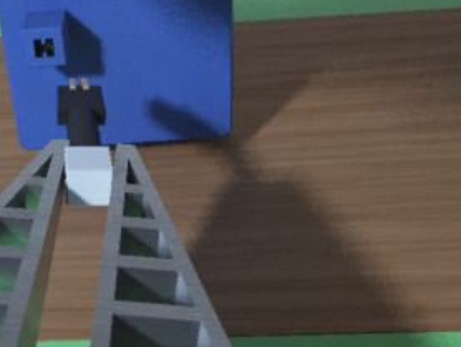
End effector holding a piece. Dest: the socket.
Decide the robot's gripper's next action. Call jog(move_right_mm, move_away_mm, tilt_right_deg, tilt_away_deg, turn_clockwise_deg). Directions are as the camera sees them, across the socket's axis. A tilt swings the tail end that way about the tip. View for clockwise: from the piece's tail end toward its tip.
jog(-11.8, -3.3, -3, 7, -7)
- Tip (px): (78, 86)
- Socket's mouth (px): (44, 48)
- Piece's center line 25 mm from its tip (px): (81, 117)
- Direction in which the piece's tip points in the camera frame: [-0.07, -0.41, 0.91]
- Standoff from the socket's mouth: 16 mm
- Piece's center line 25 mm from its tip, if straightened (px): (73, 126)
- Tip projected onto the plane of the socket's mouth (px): (80, 65)
